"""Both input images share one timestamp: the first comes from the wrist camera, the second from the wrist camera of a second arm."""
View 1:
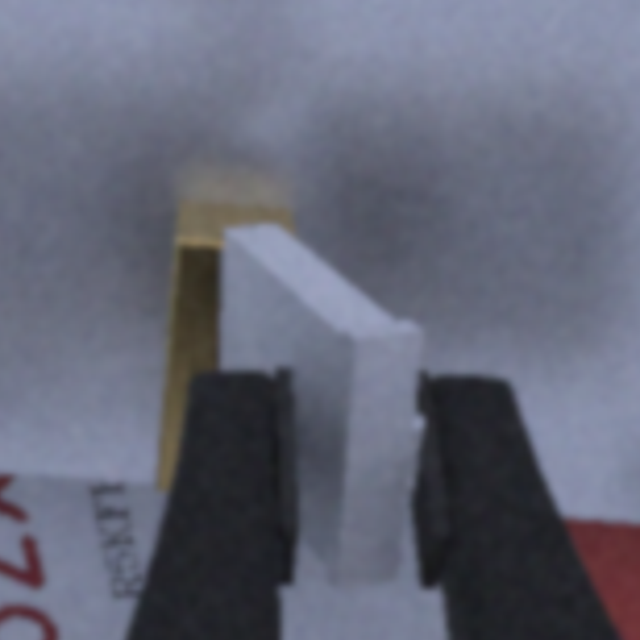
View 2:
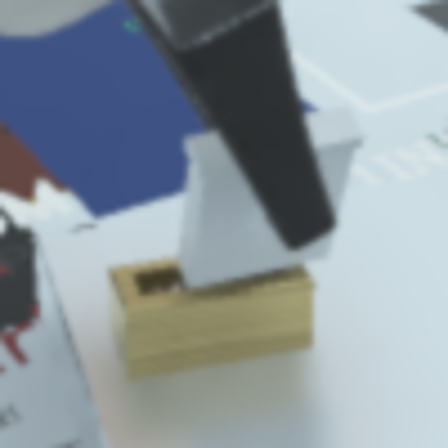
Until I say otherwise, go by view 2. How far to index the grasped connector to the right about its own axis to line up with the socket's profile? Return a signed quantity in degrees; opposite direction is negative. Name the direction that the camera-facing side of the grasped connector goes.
-4

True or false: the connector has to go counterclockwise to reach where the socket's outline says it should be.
False.

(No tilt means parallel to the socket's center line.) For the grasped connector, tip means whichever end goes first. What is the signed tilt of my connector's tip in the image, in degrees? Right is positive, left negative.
-6°

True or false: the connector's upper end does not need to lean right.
true

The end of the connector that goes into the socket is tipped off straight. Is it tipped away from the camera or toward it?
away

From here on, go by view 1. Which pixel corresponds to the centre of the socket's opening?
(223, 375)

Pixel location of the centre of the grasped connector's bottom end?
(244, 329)

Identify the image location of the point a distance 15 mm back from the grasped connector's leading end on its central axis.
(313, 399)

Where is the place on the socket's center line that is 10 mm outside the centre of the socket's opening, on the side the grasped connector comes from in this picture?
(224, 423)

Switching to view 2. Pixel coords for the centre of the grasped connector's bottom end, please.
(252, 260)

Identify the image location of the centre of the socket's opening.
(210, 272)

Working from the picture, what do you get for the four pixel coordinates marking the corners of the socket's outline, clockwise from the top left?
(131, 273), (277, 249), (289, 271), (140, 296)

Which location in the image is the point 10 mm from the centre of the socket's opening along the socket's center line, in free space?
(209, 210)

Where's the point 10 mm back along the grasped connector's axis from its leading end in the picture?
(261, 216)

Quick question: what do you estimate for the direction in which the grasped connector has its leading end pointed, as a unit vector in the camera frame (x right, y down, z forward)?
[-0.08, 0.67, 0.74]

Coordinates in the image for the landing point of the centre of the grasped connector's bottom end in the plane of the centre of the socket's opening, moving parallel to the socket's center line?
(252, 271)

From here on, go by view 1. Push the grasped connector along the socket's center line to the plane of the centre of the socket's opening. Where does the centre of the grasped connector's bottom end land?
(244, 321)
